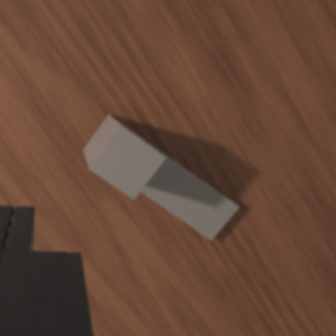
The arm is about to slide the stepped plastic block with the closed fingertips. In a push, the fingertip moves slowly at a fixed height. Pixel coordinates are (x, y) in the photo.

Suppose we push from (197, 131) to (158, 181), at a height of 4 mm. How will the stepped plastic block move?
It slides, and turns clockwise by about 30° (seen from above).
